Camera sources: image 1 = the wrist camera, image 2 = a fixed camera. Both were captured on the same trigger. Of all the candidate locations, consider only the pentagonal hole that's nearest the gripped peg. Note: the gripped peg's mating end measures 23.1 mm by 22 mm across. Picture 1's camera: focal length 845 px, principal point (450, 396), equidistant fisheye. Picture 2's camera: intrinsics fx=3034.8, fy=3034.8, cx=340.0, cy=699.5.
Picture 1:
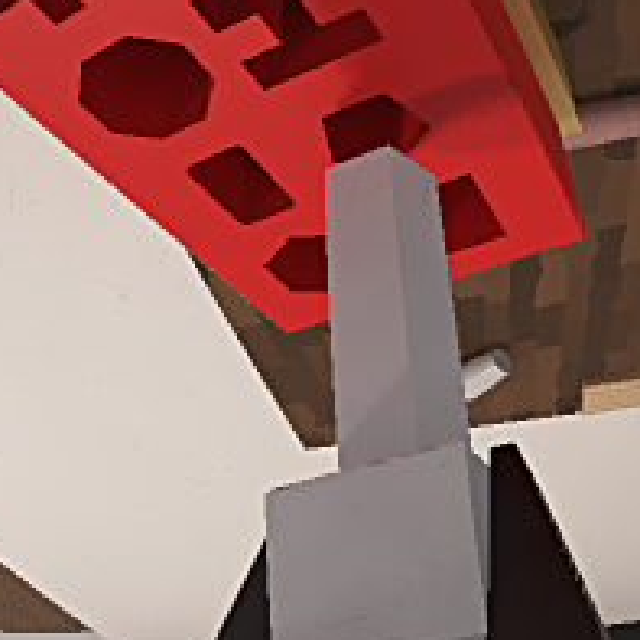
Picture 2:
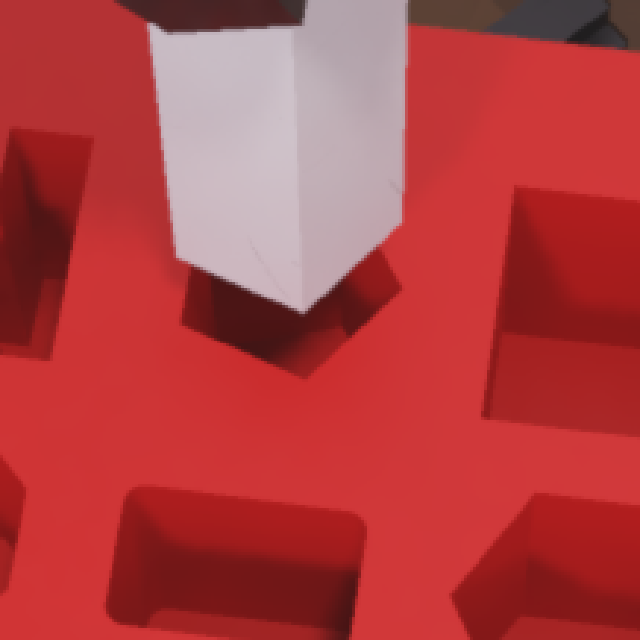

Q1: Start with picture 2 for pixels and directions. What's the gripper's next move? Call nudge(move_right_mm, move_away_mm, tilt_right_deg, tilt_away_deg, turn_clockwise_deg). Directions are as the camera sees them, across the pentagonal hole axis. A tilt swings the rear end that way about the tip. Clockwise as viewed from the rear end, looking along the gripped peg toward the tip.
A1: nudge(-0.2, 0.1, 0, 0, 0)
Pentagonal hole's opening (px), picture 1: (373, 134)
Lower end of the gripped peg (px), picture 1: (377, 185)
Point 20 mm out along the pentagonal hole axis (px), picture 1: (378, 204)
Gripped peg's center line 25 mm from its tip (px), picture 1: (385, 285)
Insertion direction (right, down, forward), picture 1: [-0.11, -0.89, 0.44]
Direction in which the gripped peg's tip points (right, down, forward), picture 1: [-0.11, -0.89, 0.44]
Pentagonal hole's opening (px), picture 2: (285, 274)
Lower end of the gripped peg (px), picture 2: (283, 207)
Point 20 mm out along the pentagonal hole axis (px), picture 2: (280, 179)
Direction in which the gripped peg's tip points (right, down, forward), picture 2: [0.01, 0.34, 0.94]
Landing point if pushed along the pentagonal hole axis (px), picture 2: (287, 275)
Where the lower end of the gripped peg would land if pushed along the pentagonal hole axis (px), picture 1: (373, 134)
